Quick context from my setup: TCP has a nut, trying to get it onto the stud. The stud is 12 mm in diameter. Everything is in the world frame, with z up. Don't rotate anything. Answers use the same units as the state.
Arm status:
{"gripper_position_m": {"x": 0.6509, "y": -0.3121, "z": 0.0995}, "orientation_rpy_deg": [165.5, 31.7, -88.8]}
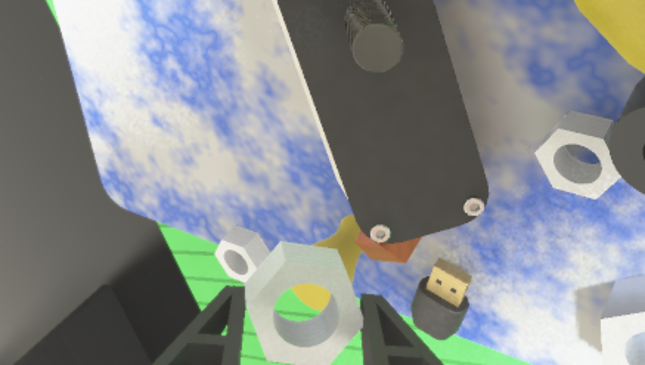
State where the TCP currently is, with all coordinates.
{"x": 0.6509, "y": -0.3121, "z": 0.0995}
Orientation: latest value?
[165.5, 31.7, -88.8]
